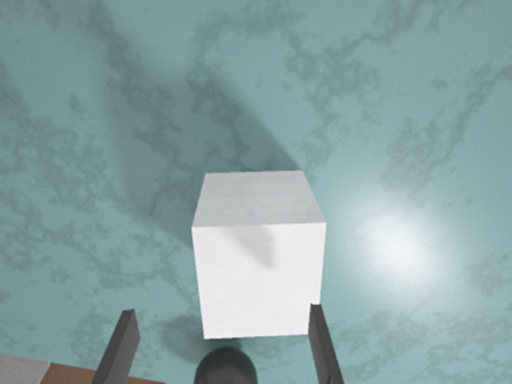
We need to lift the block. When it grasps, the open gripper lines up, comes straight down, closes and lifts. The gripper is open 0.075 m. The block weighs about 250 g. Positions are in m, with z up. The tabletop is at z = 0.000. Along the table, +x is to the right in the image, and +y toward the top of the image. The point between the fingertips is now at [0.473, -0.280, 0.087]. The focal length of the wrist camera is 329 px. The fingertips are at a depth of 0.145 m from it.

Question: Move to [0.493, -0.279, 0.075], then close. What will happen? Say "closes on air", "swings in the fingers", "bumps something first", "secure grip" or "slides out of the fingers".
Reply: closes on air

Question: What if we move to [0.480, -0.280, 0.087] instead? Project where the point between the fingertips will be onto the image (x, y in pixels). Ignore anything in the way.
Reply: [241, 321]

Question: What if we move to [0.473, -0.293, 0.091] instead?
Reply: [224, 349]

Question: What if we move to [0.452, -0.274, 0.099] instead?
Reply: [170, 335]

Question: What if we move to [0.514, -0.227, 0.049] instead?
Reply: [308, 175]

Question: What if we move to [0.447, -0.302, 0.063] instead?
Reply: [178, 317]

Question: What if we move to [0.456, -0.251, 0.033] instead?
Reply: [195, 207]

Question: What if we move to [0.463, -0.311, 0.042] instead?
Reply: [213, 300]

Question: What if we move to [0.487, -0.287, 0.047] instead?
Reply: [252, 274]
